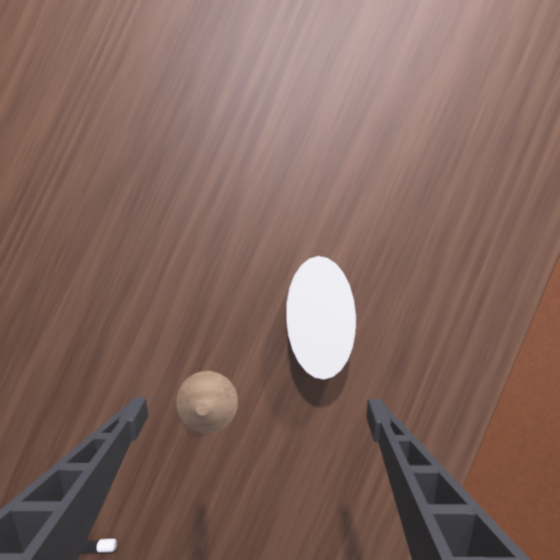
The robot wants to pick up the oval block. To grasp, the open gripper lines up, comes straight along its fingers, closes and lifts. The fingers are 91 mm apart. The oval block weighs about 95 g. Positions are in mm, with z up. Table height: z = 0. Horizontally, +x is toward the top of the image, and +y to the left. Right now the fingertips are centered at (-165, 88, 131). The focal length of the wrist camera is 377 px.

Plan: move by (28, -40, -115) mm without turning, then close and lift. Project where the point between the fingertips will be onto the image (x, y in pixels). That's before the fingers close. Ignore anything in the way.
(322, 318)

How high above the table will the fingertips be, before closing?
16 mm

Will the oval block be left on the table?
No.

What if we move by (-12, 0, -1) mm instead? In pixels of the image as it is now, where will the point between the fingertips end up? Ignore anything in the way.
(257, 437)

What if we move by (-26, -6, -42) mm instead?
(273, 433)

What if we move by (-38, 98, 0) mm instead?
(19, 500)

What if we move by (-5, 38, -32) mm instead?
(185, 398)

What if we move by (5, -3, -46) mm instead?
(268, 371)

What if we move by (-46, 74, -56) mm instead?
(130, 458)

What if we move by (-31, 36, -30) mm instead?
(188, 453)

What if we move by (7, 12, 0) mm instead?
(228, 390)
